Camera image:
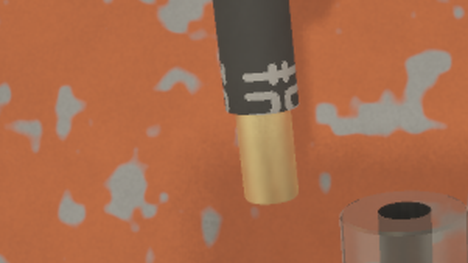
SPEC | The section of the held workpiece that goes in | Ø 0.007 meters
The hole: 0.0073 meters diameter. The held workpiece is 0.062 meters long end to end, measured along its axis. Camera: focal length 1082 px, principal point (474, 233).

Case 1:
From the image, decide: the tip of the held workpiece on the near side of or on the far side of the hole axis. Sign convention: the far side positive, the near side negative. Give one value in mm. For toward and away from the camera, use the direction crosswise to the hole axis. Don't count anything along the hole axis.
-0.9
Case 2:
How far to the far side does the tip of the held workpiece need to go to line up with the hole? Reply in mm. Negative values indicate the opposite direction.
+0.9
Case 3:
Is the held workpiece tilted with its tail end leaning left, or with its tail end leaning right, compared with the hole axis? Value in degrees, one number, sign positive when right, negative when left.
-1
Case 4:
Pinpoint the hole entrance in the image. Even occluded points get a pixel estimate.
(404, 210)
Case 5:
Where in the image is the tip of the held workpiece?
(272, 196)
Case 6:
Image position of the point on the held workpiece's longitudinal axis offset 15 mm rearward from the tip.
(260, 84)
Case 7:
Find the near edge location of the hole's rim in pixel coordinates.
(406, 219)
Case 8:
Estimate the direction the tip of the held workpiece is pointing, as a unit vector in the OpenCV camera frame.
[0.04, 0.94, 0.35]
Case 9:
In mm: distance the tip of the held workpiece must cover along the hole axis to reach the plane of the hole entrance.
3.4 mm
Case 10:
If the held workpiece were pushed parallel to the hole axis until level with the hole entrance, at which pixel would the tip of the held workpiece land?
(274, 220)
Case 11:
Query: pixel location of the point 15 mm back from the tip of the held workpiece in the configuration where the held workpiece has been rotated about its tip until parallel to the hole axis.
(262, 84)
